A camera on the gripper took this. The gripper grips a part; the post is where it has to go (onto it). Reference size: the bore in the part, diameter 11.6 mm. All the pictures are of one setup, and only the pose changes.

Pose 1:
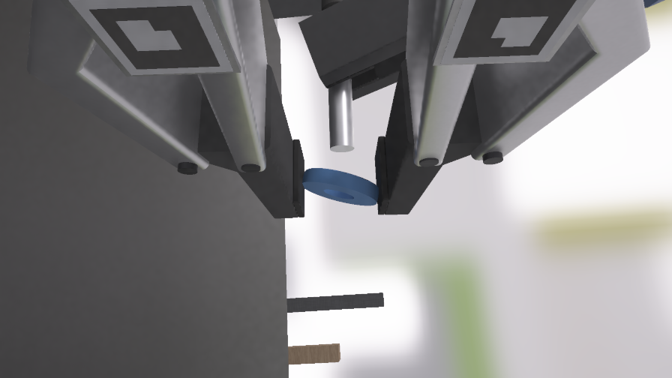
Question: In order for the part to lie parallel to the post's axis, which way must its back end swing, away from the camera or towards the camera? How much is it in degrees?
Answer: Away, 1°
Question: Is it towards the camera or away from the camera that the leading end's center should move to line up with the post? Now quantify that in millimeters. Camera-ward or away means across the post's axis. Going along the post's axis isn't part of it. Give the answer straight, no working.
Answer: Towards, 0.3 mm
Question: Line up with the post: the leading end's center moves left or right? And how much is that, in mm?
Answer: Right, 0.4 mm
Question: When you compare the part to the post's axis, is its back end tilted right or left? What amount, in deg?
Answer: Left, 16°
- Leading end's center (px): (342, 181)

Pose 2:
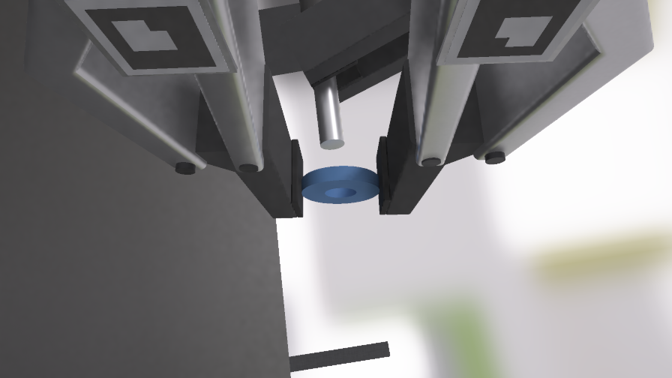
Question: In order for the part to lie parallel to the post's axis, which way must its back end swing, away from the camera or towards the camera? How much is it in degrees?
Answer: 0°
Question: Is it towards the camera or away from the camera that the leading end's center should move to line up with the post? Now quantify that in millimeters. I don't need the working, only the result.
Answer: Towards, 4.1 mm
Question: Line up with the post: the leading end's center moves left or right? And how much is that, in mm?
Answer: Left, 1.2 mm
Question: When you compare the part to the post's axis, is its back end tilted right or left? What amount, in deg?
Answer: Left, 5°
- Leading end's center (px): (340, 179)

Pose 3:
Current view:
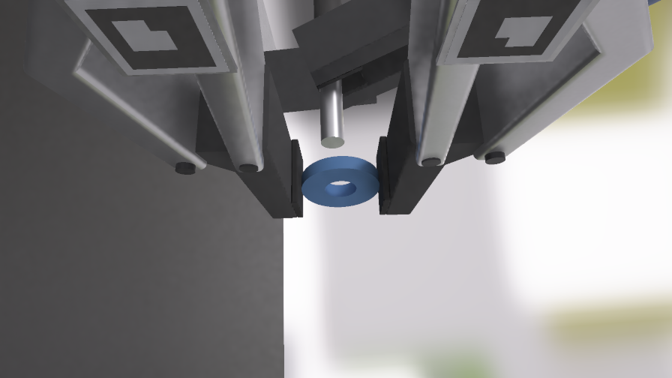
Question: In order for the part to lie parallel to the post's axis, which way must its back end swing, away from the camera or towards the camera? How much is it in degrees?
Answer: Away, 6°
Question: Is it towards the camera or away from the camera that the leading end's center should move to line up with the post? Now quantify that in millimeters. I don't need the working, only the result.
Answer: 0.0 mm
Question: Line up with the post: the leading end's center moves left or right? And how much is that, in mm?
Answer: Left, 2.3 mm
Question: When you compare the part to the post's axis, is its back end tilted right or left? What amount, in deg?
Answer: 0°
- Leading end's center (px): (340, 177)

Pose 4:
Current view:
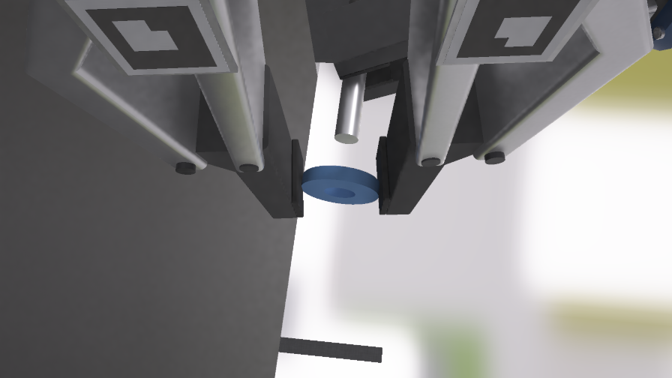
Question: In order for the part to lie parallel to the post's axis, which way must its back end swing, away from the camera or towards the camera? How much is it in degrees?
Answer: 0°
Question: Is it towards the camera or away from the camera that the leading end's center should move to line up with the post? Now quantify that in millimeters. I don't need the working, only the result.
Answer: Towards, 2.4 mm
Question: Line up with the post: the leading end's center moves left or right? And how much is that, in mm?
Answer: Left, 0.2 mm
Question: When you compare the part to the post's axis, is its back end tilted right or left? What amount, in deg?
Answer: 0°
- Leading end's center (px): (341, 179)

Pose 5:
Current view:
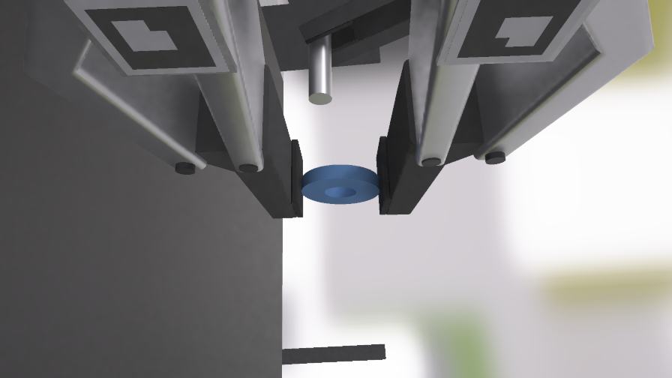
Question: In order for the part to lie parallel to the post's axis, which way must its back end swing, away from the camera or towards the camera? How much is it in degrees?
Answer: Away, 1°
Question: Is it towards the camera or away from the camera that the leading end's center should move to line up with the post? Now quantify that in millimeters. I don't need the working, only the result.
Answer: Towards, 3.4 mm
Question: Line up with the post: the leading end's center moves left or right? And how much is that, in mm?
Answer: Left, 7.2 mm
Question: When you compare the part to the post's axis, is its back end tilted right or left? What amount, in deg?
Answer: Left, 1°
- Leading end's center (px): (340, 179)
